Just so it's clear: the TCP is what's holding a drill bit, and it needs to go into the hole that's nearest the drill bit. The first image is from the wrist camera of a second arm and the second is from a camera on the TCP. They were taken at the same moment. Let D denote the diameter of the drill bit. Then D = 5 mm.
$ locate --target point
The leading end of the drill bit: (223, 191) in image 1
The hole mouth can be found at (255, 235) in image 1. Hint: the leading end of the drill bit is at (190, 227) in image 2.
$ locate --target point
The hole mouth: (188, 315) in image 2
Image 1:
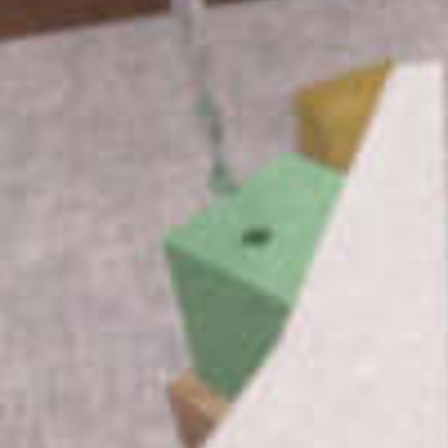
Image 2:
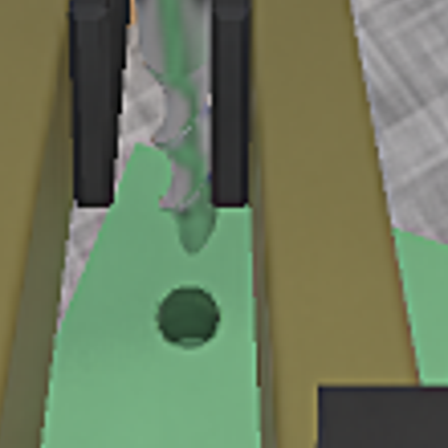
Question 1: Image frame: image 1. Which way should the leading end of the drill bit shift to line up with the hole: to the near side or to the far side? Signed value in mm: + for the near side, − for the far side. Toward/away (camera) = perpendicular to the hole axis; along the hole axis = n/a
3
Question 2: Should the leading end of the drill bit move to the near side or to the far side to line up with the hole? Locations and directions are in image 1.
Near side
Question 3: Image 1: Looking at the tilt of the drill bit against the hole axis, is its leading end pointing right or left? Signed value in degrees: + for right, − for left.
0.8
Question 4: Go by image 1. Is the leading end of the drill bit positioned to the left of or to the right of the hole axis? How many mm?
4 mm left
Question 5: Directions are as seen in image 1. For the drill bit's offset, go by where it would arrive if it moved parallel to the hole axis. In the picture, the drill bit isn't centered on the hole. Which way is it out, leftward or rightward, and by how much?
Leftward, 4 mm
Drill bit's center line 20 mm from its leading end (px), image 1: (203, 89)
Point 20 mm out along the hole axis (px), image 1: (238, 137)
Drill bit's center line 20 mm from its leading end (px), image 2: (182, 127)
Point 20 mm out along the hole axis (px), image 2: (182, 232)
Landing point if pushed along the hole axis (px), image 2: (192, 261)
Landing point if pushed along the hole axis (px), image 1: (231, 230)
